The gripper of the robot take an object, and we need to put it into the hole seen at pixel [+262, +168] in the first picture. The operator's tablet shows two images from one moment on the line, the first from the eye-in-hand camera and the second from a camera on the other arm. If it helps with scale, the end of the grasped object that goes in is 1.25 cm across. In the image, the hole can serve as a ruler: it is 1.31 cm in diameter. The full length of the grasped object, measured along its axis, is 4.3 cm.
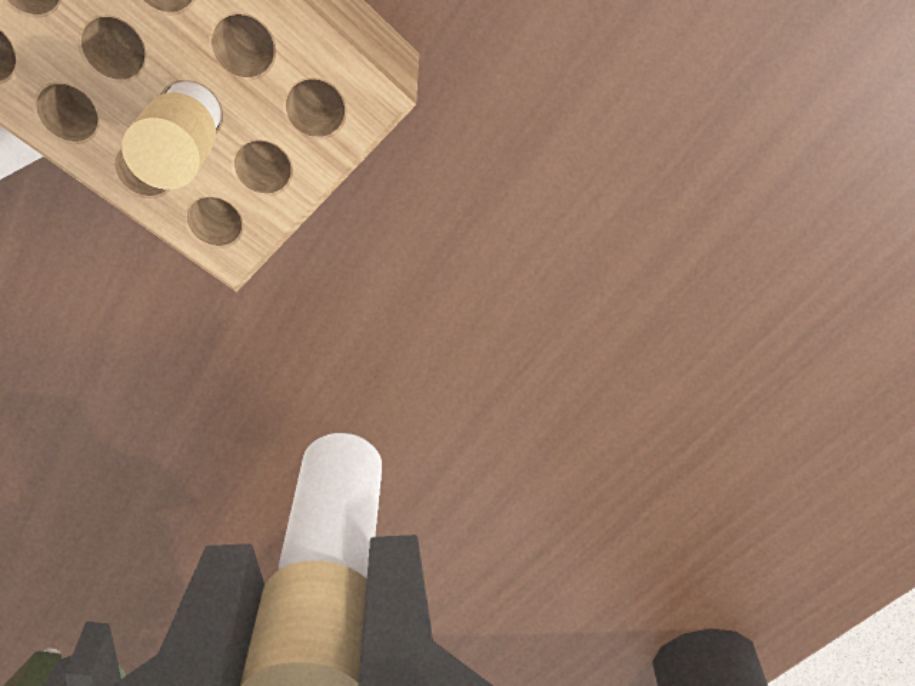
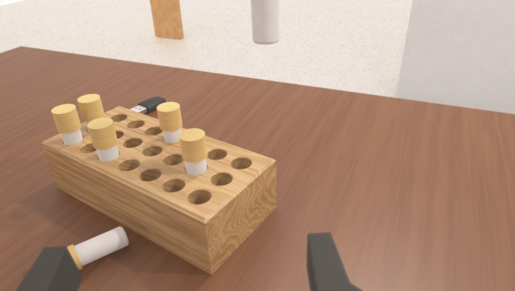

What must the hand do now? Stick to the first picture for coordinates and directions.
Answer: Tilt the object's rear end 3° further from the camera, pivoting on its tip. Shift the object 28.6 mm to the left and 4.3 mm nearer to the camera. Then guide it straight in.
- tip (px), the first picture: (343, 460)
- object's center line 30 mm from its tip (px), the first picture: (318, 613)
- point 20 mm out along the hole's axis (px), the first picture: (245, 207)
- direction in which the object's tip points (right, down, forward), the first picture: [-0.01, -0.54, 0.84]
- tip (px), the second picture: (266, 41)
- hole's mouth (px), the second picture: (221, 178)
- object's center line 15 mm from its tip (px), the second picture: (265, 7)
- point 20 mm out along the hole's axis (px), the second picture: (218, 149)
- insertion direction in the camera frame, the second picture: [0.03, 0.85, 0.52]
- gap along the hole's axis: 83.4 mm
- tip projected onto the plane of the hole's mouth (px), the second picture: (268, 186)
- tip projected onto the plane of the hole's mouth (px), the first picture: (375, 219)

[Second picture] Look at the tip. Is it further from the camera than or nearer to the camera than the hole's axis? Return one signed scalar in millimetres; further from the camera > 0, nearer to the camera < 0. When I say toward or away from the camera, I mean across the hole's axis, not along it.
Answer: -10.4

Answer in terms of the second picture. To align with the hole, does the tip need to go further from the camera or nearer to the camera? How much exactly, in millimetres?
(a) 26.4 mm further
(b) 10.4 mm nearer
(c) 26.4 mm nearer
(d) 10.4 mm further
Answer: d
